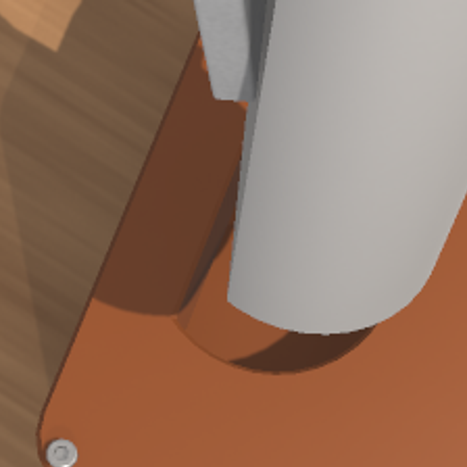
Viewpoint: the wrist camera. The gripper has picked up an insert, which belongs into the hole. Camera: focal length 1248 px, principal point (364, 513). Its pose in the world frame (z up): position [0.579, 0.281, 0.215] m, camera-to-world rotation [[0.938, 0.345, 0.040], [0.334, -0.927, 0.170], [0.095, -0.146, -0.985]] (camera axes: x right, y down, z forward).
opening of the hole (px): (275, 254)
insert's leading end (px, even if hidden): (310, 222)
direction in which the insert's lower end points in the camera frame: [-0.19, 0.36, 0.92]
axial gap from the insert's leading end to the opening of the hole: 22 mm
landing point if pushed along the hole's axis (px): (302, 278)
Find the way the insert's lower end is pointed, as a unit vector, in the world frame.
[-0.01, -0.24, -0.97]
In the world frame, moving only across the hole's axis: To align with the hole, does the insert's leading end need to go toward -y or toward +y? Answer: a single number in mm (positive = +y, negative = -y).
2
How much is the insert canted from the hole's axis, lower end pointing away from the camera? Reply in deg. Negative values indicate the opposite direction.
-13
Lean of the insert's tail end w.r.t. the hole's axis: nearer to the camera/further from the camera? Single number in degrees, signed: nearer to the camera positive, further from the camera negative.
-13
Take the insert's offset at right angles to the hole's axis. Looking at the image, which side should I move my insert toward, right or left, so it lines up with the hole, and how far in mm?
Left, 4 mm
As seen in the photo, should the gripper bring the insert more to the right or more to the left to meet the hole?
It should bring it more to the left.
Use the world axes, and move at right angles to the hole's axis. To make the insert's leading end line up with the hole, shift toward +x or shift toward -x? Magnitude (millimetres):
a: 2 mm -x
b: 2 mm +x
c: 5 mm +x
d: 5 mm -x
d
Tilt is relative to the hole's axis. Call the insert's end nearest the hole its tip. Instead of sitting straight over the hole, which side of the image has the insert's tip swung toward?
Left
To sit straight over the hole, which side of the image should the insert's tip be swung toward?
Right
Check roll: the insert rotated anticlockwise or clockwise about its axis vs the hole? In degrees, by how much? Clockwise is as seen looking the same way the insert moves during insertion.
15° anticlockwise
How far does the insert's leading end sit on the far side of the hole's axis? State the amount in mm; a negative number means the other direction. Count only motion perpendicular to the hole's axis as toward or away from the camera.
-3
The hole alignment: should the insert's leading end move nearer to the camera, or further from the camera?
further
